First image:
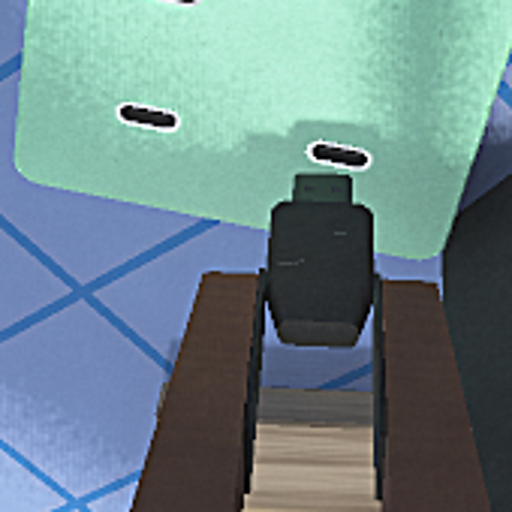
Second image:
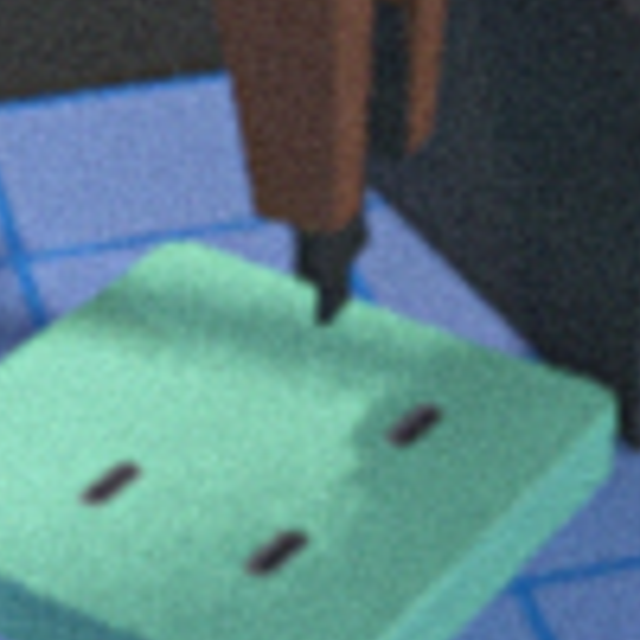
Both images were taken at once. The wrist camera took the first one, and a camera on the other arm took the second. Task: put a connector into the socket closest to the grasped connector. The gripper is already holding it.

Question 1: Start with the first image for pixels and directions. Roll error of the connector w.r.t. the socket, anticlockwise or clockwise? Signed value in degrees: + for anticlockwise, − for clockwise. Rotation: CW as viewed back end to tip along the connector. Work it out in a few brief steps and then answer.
Across its tip, its midline runs from (294, 177) to (352, 180)
Matched to the socket, that would run from (294, 174) to (352, 184)
So it's rolled about 9° anticlockwise
So: 9
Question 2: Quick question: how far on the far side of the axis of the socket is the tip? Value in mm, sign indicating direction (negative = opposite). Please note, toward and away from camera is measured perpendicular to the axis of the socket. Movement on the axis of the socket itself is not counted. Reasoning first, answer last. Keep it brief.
The first image: tip at (323, 179), socket at (339, 155)
The second image: tip at (333, 312), socket at (414, 425)
Let g be the gap along the axis, d the offset away from the first image's camera, and s the offset to the right in the first image
s ≈ -2.1 mm
In the first image it looks 3.3 mm out along the axis: 0.69 g + 0.72 d + 0.01 s = 3.3
In the second image it looks 13.9 mm out along the axis: 0.81 g - 0.25 d + 0.53 s = 13.9
Solving: g = 15.4 mm, d = -10.1 mm
So: -10.1
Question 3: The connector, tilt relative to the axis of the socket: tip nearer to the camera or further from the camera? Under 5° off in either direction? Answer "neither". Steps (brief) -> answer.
If it were straight, the connector would be seen about 45° from end-on
It's seen about 43° from end-on
Its back end leans 45 - 43 = 2° nearer to the camera, so its tip points further from the camera
So: neither
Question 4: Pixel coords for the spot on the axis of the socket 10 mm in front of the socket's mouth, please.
(335, 204)
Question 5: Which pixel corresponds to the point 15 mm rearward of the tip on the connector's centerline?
(320, 264)
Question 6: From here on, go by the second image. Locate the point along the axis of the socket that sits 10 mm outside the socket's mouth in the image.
(414, 359)
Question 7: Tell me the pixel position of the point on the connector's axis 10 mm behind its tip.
(330, 241)
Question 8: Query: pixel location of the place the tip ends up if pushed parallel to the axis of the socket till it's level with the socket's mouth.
(334, 413)
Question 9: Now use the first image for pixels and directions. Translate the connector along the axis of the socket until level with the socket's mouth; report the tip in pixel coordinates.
(330, 103)
